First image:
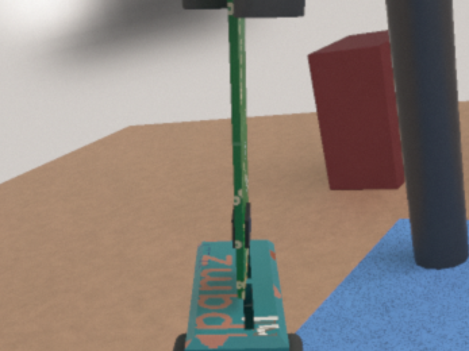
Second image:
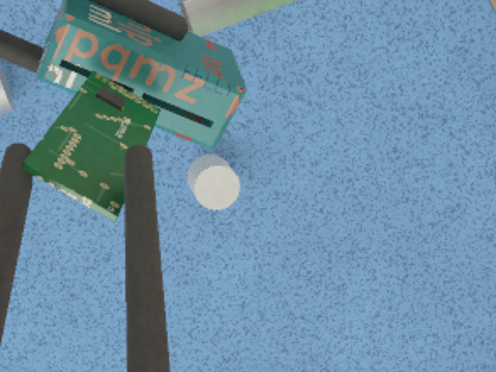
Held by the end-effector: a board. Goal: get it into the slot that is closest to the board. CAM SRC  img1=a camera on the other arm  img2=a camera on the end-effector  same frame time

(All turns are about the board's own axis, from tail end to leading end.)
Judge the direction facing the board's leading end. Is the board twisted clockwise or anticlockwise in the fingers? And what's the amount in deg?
27° anticlockwise
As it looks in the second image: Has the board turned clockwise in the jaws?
Yes
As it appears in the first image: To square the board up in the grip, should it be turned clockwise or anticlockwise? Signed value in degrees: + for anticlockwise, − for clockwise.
27
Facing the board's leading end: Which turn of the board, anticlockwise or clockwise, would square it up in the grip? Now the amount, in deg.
27° clockwise
